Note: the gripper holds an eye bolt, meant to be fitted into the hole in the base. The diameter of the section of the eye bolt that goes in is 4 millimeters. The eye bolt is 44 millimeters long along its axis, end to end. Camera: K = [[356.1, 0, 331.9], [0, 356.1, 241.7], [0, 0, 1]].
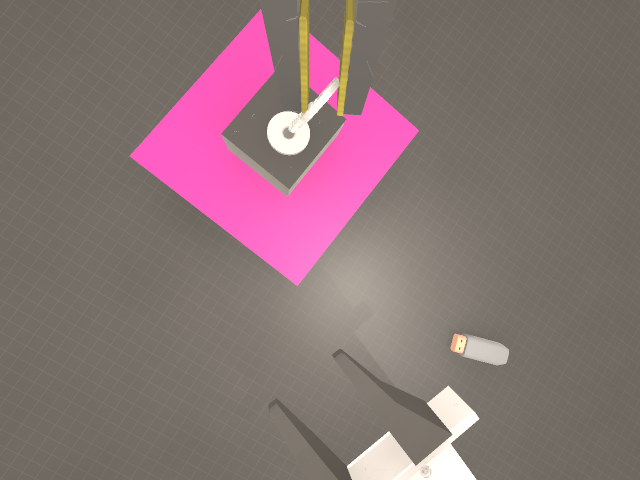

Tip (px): [292, 128]
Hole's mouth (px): [288, 132]
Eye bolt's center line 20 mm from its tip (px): [306, 114]
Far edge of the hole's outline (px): [289, 127]
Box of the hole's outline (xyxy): [283, 126, 294, 138]
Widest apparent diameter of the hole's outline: 12 px
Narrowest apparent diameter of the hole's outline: 11 px
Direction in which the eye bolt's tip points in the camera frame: [-0.36, -0.05, 0.93]
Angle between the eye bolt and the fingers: 30.5°
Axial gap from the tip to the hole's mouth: 0.5 mm
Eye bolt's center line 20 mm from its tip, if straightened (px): [295, 110]
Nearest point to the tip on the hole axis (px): [288, 132]
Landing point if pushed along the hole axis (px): [292, 128]

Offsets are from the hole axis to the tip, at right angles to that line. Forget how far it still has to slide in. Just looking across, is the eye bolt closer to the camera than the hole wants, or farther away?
farther away

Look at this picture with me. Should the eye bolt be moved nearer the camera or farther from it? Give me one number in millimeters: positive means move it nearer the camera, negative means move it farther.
+2.0 mm

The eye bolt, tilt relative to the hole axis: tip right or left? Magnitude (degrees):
11.9° left

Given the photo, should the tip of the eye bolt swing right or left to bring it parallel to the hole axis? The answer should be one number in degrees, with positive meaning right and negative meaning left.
11.9
